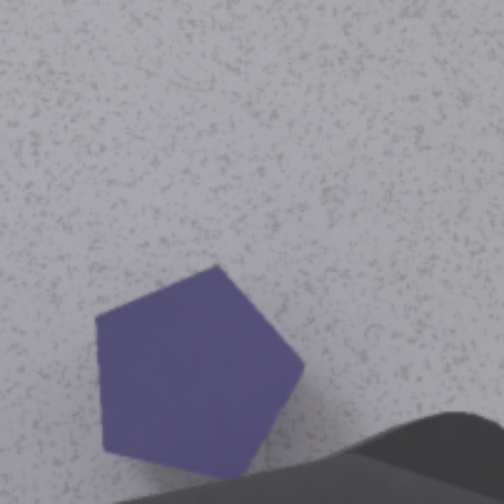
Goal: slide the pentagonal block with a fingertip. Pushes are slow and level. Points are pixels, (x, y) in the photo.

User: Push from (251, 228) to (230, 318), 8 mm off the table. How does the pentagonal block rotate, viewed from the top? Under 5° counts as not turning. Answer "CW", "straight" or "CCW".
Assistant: straight
